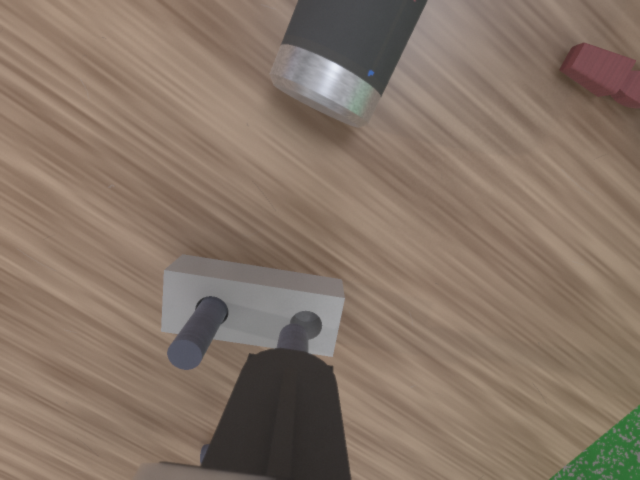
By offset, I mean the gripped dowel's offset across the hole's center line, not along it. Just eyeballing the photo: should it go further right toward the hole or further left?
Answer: It should go further right.
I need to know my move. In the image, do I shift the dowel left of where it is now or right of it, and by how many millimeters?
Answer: Right of it, 3.9 mm
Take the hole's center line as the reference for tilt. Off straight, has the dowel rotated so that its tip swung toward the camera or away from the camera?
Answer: Away from the camera
